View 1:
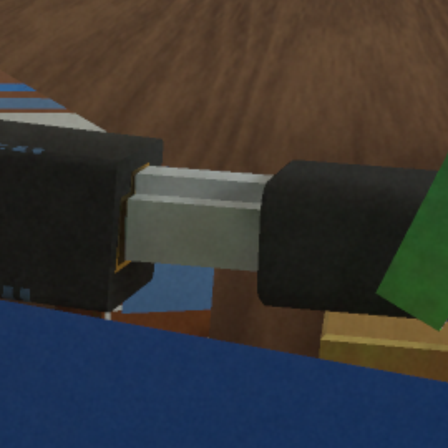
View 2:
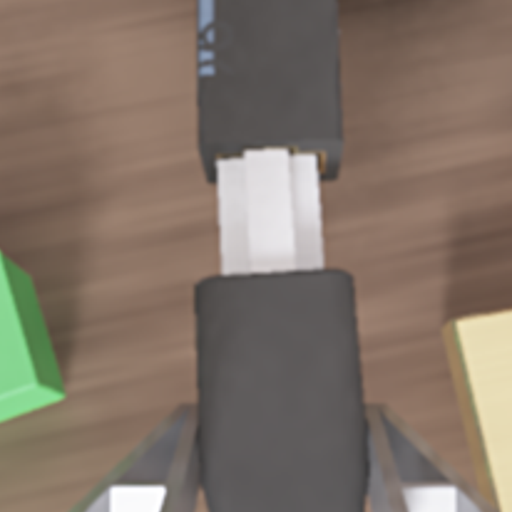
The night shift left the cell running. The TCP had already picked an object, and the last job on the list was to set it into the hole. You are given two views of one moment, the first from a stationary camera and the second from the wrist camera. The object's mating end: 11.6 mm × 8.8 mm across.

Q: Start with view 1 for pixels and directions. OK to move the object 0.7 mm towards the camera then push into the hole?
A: No. That move goes the wrong way. Tilt the object's rear end 3° down in the image, pivoting on its tip. Move the object 0.7 mm away from the camera. Then slide it straight in.
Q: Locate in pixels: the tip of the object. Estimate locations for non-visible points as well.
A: [139, 219]
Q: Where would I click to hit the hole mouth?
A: [136, 223]
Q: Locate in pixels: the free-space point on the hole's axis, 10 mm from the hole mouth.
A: [225, 234]
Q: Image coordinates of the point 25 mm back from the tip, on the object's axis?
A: [366, 237]
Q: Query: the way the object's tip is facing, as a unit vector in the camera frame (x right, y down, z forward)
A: [-0.99, -0.07, 0.12]
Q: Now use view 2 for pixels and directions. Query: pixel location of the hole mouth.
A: [271, 163]
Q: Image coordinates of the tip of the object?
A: [266, 165]
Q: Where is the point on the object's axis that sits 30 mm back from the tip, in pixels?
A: [281, 413]
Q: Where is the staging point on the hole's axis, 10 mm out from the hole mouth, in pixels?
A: [273, 242]
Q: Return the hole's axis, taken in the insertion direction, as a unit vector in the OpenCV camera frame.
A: [-0.03, -0.96, 0.28]
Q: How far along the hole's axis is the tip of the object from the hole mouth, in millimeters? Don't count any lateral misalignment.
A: 0.5 mm
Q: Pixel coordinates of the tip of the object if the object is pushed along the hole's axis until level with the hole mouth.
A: [266, 162]
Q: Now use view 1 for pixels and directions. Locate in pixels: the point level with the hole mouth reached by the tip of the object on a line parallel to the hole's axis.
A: [135, 218]
